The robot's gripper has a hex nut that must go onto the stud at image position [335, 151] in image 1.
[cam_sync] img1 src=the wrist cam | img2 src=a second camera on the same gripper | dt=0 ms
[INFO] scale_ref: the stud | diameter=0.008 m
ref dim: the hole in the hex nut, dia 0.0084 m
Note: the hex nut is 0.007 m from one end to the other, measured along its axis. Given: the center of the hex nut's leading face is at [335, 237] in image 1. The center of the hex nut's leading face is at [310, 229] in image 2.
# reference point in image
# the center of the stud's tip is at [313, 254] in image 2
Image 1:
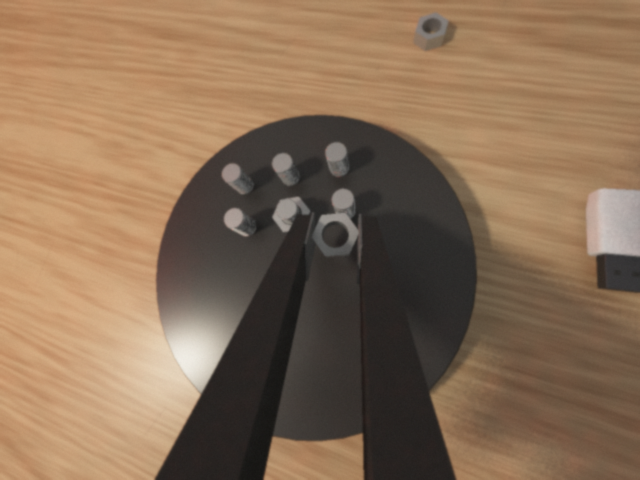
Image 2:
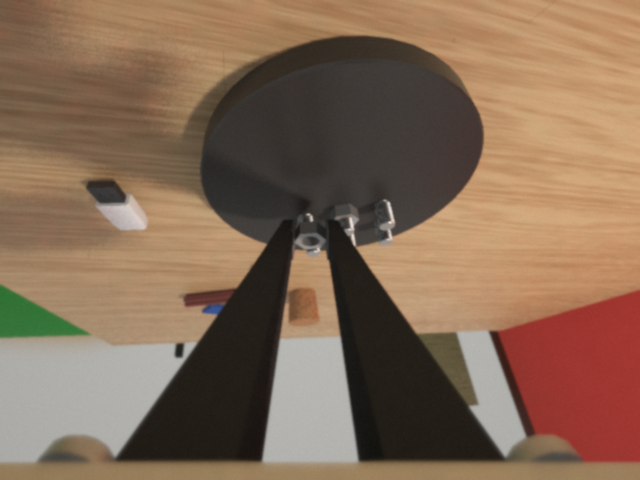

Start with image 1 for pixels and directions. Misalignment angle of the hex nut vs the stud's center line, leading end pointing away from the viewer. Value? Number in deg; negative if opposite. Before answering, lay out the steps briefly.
If it were straight, the hex nut would be seen about 14° from end-on
It's seen about 8° from end-on
Its back end leans 14 - 8 = 6° toward the viewer, so its leading end points away from the viewer
Answer: 6

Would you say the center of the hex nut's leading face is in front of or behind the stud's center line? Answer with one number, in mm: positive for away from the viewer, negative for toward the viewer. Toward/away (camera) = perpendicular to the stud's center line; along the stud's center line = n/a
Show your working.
Image 1: leading end at [335, 237], stud at [335, 151]
Image 2: leading end at [310, 229], stud at [313, 254]
Let g be the gap along the axis, d the offset away from image 1's camera, and s the offset to the right in image 1
s ≈ -8.5 mm
In image 1 it looks -26.5 mm out along the axis: 0.48 g + 0.87 d + 0.07 s = -26.5
In image 2 it looks -11.7 mm out along the axis: 0.9 g + 0.41 d + 0.12 s = -11.7
Solving: g = 2.3 mm, d = -31.0 mm
Answer: -31.0

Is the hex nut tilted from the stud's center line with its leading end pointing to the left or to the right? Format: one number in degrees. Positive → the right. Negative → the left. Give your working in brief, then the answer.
Leading end at [335, 237]
10 mm back along its center line: [334, 232]
If it were straight, that would be at [332, 229]
The difference has a component of 1.7 px to the right
At about 3.36 px/mm, that's 1.7 / 3.36 = 0.5 mm
Its back end leans asin(0.5 / 10) = 3° that way, so its leading end points to the left
Answer: -3
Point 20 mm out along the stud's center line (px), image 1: [328, 118]
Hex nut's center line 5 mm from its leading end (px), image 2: [310, 238]
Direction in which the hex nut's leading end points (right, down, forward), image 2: [0.00, -0.83, 0.55]
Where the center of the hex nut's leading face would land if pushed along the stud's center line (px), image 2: [309, 224]
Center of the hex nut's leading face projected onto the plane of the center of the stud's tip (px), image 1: [336, 238]
